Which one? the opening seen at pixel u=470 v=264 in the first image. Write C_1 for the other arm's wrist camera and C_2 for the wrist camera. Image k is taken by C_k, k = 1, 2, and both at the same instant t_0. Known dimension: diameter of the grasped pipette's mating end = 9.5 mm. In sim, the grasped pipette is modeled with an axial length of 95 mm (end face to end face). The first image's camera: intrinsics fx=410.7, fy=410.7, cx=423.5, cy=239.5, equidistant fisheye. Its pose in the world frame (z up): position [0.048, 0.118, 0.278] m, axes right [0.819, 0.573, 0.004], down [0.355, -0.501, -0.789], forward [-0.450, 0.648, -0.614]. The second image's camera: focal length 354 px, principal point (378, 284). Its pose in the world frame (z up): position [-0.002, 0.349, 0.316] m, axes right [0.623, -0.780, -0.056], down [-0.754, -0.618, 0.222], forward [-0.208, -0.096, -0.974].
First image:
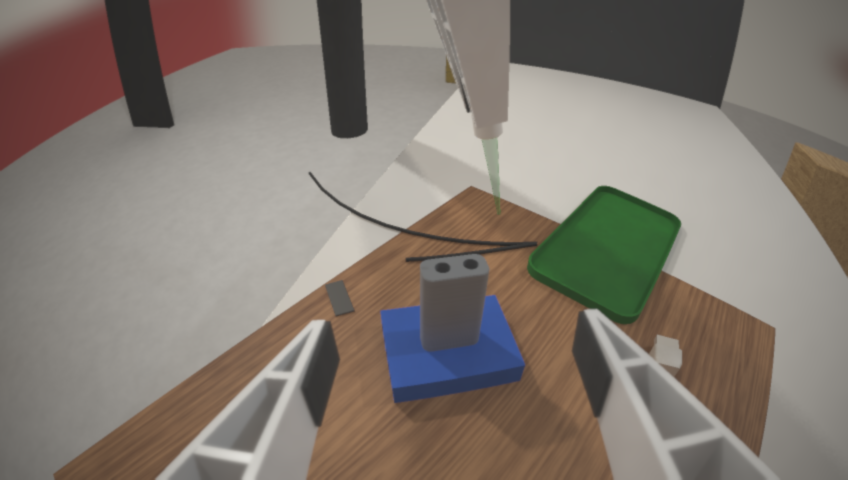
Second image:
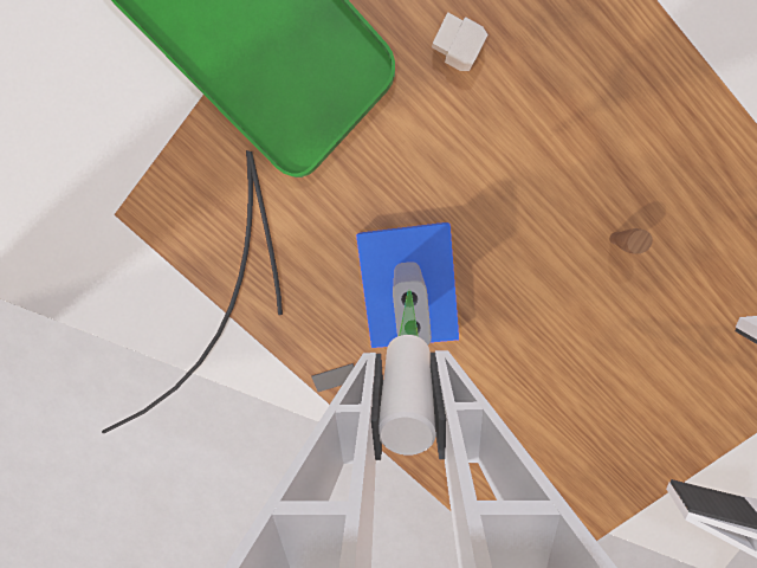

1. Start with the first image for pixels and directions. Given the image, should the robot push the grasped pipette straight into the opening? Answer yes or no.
No. Tilt the grasped pipette's tail end 12° to the right, pivoting on its tip. Shift the grasped pipette 14.2 mm to the left and 5.2 mm nearer to the camera. Then slide it straight in.
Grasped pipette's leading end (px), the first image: (498, 214)
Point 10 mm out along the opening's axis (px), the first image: (471, 252)
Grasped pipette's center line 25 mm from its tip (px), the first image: (494, 179)
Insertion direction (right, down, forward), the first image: [0.00, 0.79, 0.61]
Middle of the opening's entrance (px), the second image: (409, 299)
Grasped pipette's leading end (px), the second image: (409, 291)
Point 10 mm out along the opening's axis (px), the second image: (410, 303)
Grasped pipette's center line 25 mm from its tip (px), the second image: (409, 314)
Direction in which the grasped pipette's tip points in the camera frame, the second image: [0.09, -0.41, 0.91]
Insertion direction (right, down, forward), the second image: [0.06, -0.22, 0.97]
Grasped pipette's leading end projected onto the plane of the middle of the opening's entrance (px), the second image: (407, 276)
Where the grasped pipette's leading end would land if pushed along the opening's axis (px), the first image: (492, 261)
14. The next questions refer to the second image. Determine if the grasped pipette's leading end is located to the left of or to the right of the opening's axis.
Left
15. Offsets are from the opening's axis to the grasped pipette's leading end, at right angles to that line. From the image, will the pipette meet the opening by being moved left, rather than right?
No
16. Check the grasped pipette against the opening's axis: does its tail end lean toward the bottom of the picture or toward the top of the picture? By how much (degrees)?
Down, 11°
